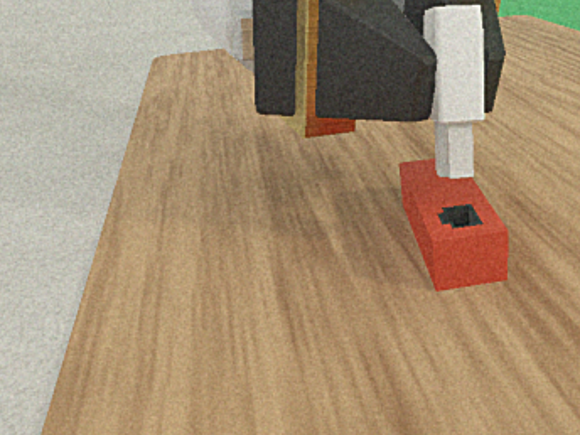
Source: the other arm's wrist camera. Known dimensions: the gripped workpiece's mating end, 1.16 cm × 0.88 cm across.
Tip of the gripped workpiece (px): [457, 174]
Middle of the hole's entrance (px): [462, 215]
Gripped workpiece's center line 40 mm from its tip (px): [451, 19]
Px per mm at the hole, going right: 3.5
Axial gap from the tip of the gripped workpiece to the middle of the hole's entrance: 11 mm
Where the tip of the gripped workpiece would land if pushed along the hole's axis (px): [458, 209]
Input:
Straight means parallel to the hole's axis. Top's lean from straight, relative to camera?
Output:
11° away from the camera.
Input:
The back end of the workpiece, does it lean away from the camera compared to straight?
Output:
Yes
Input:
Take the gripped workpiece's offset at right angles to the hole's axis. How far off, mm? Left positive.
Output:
1 mm
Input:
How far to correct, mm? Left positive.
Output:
-1 mm
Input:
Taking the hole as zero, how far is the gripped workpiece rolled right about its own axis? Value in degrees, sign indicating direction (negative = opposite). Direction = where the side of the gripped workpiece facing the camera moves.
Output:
0
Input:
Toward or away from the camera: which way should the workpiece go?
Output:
Toward the camera
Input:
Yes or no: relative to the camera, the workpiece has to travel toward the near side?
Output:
Yes
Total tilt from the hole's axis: 11°
